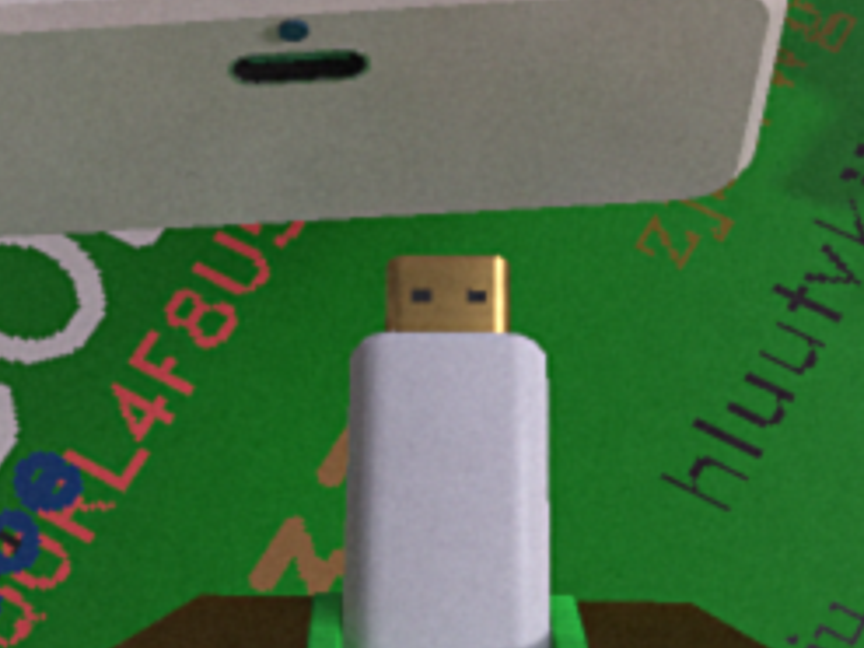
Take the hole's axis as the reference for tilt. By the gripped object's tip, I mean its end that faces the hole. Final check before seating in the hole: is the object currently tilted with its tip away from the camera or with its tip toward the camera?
It is tilted with its tip 4° away from the camera.
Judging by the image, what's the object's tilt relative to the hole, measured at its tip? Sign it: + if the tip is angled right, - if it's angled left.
2°
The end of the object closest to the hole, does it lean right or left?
It leans right.
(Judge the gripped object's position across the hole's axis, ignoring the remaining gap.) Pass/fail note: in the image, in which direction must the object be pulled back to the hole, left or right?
Left
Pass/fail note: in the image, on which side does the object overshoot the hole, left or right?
Right
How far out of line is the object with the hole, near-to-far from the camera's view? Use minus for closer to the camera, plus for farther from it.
+6.0 mm
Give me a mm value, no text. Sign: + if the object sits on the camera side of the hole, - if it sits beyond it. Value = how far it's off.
-6.0
